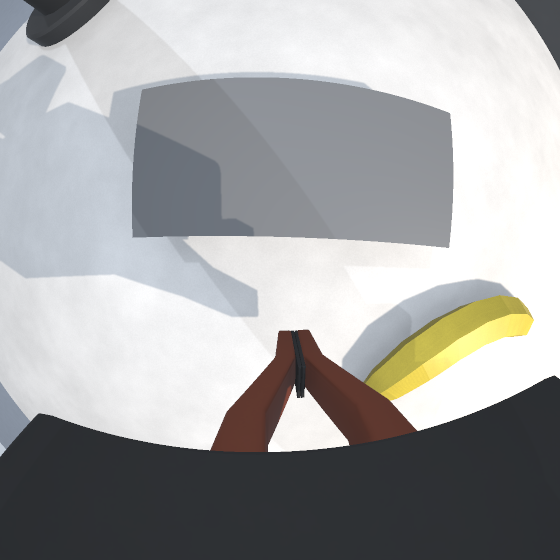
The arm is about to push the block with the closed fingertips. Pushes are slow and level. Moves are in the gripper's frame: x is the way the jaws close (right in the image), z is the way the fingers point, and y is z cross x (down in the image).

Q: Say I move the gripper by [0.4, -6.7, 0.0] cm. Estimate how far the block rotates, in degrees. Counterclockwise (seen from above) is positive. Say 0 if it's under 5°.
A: 0
